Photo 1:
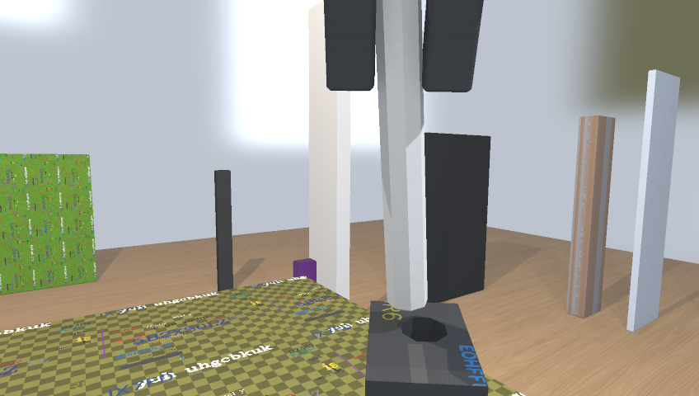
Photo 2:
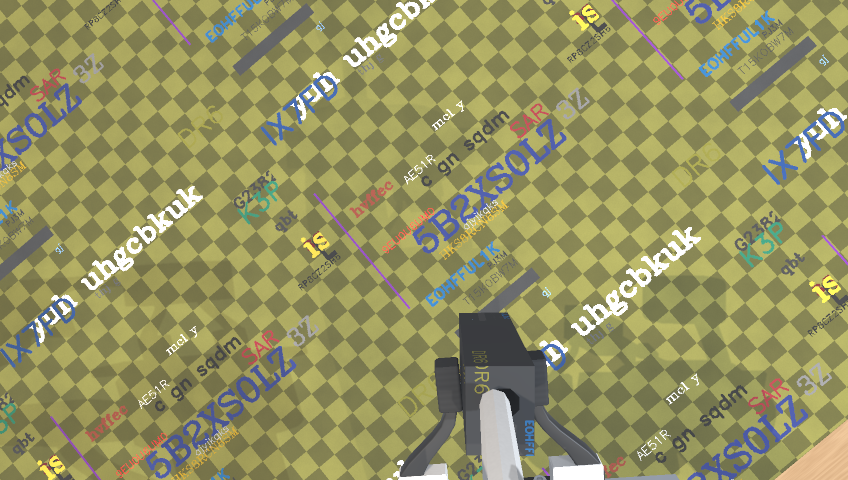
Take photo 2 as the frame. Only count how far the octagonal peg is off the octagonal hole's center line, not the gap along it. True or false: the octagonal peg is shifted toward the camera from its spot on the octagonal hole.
True
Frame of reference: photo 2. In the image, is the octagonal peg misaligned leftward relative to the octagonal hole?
Yes
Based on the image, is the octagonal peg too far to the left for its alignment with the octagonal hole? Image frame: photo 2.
Yes
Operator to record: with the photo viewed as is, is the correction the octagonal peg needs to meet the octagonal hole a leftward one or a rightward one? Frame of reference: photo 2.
Rightward
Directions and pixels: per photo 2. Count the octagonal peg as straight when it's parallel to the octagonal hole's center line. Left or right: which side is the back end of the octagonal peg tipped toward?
Left
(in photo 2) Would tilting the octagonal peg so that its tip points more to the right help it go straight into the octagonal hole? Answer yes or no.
no
